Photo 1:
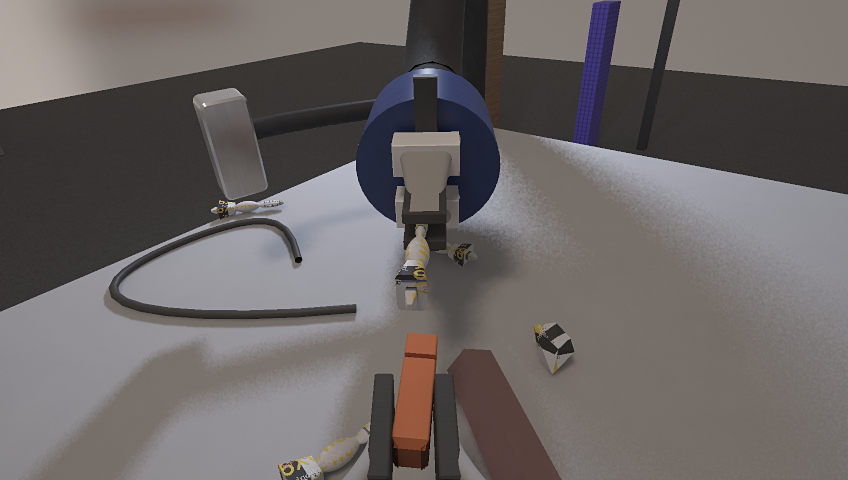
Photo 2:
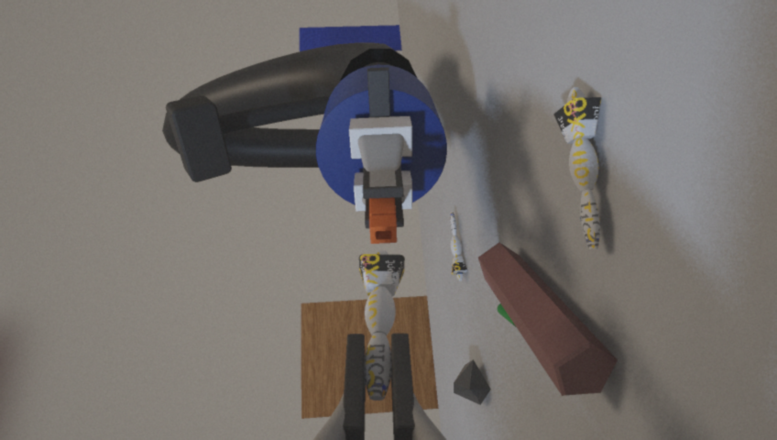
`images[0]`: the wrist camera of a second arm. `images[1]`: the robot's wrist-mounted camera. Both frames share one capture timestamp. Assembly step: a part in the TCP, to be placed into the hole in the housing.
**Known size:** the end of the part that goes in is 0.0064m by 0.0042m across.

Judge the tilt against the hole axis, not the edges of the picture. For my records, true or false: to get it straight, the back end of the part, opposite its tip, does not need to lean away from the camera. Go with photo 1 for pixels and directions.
False
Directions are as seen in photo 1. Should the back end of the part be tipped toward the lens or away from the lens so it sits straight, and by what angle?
Away from the lens, 3°
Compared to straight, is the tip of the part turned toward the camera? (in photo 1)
No
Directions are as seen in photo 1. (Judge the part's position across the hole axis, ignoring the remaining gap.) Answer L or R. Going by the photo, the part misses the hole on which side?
L
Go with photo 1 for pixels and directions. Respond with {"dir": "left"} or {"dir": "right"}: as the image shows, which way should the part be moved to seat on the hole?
{"dir": "right"}
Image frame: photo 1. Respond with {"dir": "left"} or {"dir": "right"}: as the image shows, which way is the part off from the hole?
{"dir": "left"}
